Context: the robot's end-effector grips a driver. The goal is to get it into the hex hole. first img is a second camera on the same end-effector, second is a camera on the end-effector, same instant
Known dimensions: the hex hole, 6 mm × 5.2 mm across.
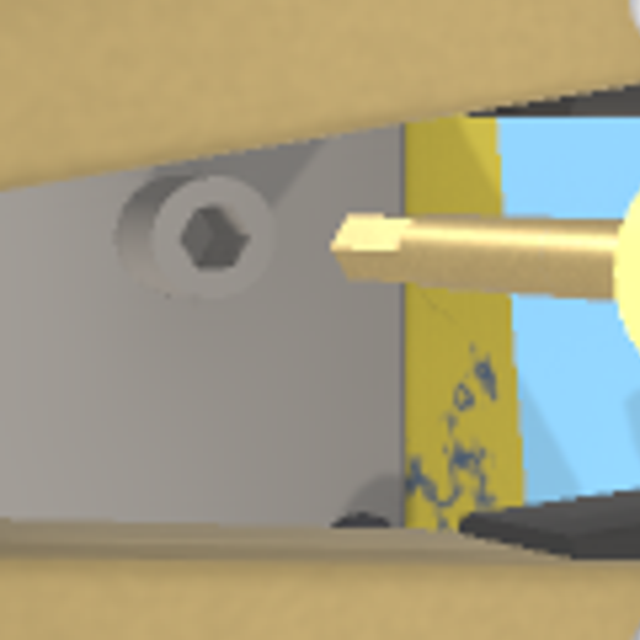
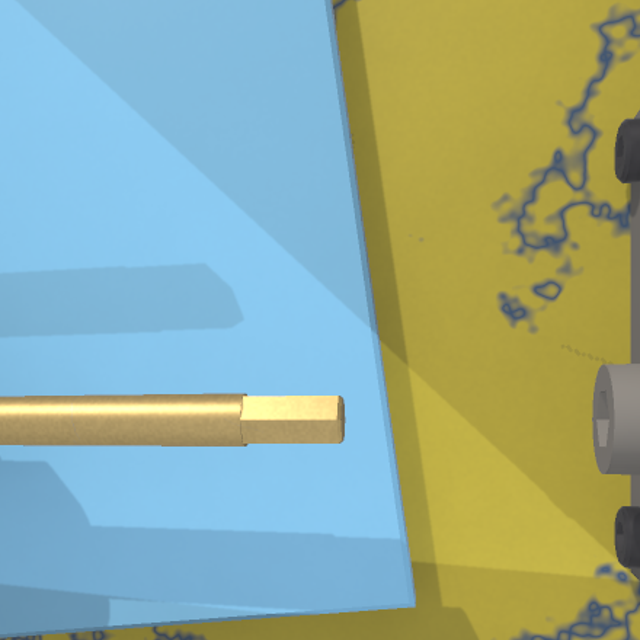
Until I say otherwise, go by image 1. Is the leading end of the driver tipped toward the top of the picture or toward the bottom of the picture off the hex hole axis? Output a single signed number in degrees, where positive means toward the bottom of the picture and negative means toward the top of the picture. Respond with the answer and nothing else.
0
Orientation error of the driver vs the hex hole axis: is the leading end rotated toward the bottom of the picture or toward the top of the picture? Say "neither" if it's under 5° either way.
neither
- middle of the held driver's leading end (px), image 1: x=362, y=246
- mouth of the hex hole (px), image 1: x=215, y=237
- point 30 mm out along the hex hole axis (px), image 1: x=404, y=249
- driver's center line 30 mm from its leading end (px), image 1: x=590, y=259
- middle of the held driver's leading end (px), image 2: x=343, y=419
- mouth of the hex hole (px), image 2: x=602, y=419
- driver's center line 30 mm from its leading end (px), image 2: x=68, y=420
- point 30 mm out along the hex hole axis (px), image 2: x=282, y=419
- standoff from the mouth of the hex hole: 23.9 mm
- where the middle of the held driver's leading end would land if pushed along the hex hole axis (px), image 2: x=602, y=419
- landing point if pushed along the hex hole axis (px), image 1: x=215, y=237
